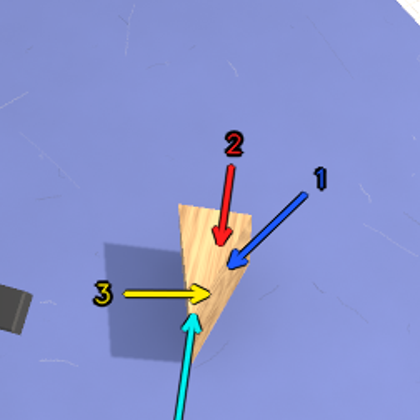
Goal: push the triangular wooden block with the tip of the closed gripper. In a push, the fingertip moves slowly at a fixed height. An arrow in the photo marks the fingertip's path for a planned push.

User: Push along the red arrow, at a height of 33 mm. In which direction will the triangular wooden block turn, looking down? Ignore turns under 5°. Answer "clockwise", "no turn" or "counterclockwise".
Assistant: clockwise
